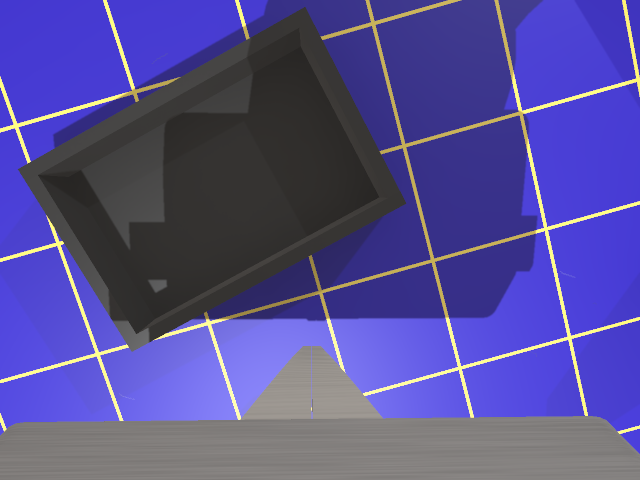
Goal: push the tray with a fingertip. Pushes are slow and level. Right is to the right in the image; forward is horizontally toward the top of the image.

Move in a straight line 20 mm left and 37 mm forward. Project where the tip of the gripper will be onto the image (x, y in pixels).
[244, 234]

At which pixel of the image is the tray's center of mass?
[223, 187]

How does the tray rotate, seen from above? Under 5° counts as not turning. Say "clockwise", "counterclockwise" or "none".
none
